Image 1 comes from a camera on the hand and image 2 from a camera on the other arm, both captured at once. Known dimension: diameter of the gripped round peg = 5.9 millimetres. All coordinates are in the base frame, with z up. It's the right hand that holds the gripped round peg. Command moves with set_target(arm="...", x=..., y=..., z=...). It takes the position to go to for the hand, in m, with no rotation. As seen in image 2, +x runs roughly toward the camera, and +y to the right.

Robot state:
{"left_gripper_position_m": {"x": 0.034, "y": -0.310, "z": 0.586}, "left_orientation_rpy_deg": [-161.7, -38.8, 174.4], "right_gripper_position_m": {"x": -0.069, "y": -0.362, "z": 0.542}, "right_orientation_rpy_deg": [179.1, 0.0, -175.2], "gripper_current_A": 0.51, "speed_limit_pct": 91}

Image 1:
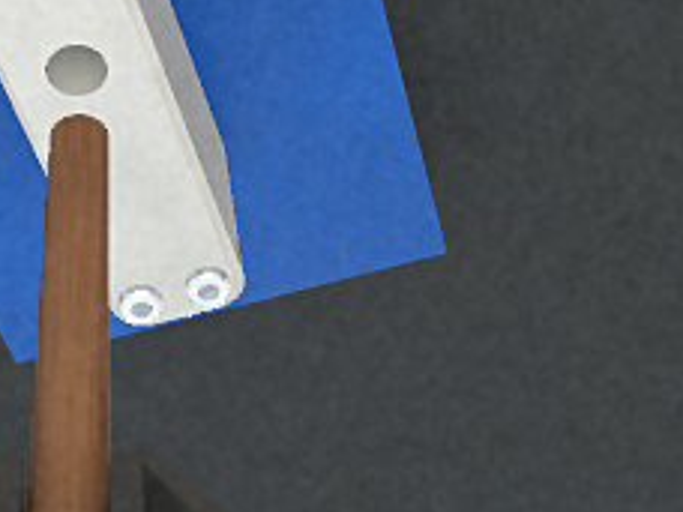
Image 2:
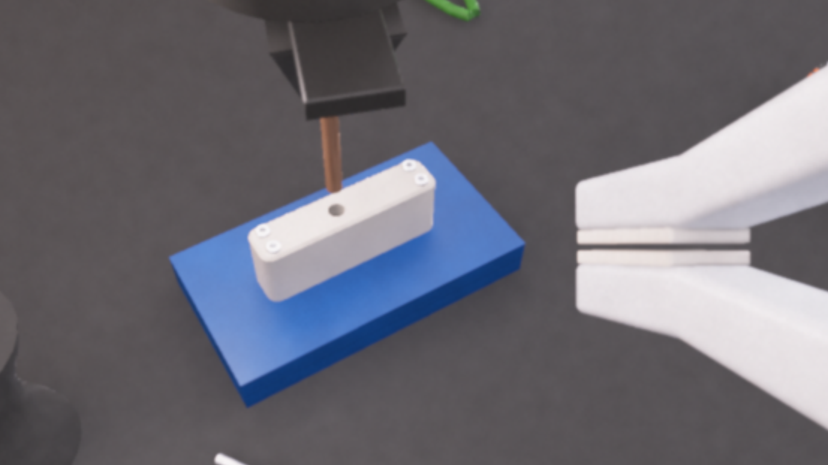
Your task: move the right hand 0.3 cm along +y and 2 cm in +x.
set_target(arm="right", x=-0.049, y=-0.359, z=0.542)

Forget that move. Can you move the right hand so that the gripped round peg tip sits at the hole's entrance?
set_target(arm="right", x=-0.069, y=-0.362, z=0.530)
